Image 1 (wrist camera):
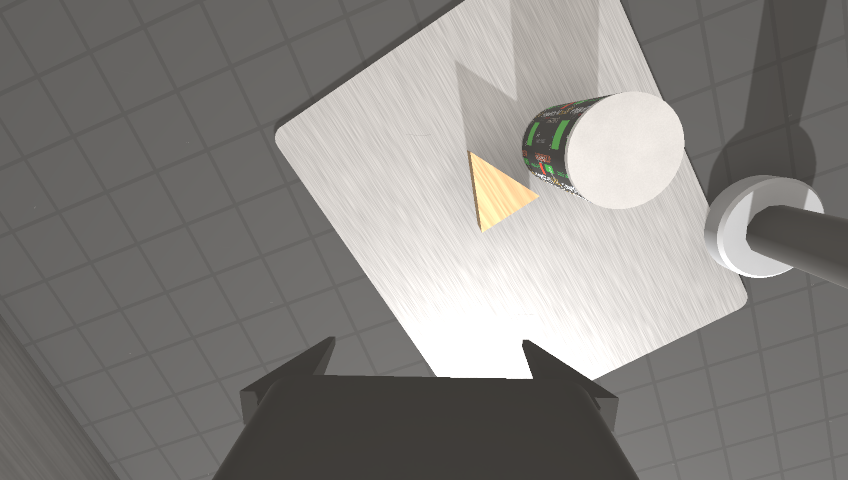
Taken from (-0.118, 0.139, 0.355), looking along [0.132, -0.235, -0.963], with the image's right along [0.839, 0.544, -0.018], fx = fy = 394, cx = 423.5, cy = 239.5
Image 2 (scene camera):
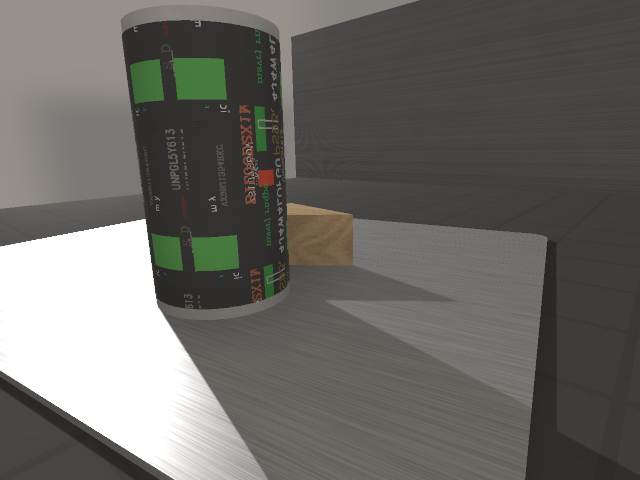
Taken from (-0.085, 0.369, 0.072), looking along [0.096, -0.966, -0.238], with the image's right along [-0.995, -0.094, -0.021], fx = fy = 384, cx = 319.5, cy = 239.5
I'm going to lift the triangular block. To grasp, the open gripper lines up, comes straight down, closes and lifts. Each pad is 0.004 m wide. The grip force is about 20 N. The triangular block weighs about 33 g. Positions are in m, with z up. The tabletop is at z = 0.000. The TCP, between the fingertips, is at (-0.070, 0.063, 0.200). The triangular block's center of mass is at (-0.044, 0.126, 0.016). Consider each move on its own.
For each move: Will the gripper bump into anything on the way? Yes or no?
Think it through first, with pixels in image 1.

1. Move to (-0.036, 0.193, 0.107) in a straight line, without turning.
Path of the gripper's tip: (428, 341) to (593, 127)
Height above the table: 0.200 m to 0.107 m
After 0.138 m, a finger hits the can at (646, 150).
Answer: Yes

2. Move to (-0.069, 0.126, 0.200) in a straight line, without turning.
Path of the gripper's tip: (428, 341) to (513, 226)
Height above the table: 0.200 m to 0.200 m
Nothing is in the way.
Answer: No

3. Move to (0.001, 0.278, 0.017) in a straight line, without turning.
Path of the gripper's tip: (428, 341) to (655, 60)
Height above the table: 0.200 m to 0.017 m
After 0.124 m, a finger hits the can at (628, 178).
Answer: Yes

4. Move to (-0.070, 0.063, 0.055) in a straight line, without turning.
Path of the gripper's tip: (428, 341) to (429, 246)
Height above the table: 0.200 m to 0.055 m
Nothing is in the way.
Answer: No

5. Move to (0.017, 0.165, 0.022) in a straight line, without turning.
Path of the gripper's tip: (428, 341) to (581, 192)
Height above the table: 0.200 m to 0.022 m
After 0.161 m, the body of the gripper hits the can at (614, 208).
Answer: Yes
